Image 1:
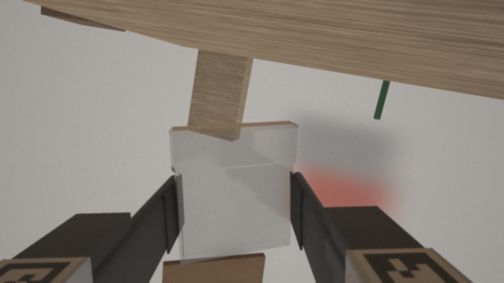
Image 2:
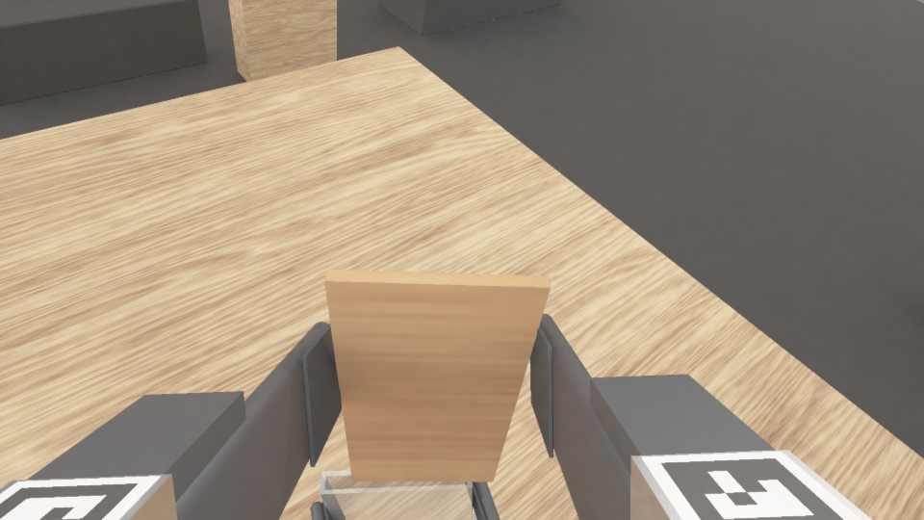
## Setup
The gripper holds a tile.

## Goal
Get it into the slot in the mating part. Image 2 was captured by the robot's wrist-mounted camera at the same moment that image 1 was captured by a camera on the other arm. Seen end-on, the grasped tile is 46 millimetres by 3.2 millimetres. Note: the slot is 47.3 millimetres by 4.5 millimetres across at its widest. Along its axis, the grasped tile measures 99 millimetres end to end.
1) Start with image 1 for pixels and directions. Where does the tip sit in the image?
(216, 258)
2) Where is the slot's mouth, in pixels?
(236, 249)
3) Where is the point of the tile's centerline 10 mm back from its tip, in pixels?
(214, 277)
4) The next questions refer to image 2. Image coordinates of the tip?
(423, 477)
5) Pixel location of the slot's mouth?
(396, 479)
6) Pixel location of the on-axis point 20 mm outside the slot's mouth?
(389, 453)
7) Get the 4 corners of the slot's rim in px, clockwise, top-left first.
(325, 475), (466, 470), (467, 483), (324, 489)
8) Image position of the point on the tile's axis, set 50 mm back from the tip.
(429, 399)
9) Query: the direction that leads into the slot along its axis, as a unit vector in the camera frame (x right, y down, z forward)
[0.02, 0.68, 0.73]
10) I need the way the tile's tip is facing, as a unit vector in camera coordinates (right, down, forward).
[-0.08, 0.68, 0.73]
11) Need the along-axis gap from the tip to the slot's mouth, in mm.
2.4 mm
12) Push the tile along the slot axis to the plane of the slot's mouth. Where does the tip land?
(424, 480)
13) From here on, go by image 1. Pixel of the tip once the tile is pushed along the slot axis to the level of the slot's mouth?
(216, 253)
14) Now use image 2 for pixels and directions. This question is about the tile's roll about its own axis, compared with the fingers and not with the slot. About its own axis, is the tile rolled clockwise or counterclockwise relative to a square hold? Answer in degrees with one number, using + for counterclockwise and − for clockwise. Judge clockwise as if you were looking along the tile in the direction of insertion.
0
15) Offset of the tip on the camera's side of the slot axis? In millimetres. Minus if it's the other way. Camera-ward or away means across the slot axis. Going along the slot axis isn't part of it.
2.6
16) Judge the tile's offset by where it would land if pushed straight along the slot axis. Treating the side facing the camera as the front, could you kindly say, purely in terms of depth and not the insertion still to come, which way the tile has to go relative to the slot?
Toward the back
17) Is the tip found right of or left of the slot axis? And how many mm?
Right, 8.9 mm
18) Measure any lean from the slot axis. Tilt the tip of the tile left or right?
Right
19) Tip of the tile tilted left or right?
Left
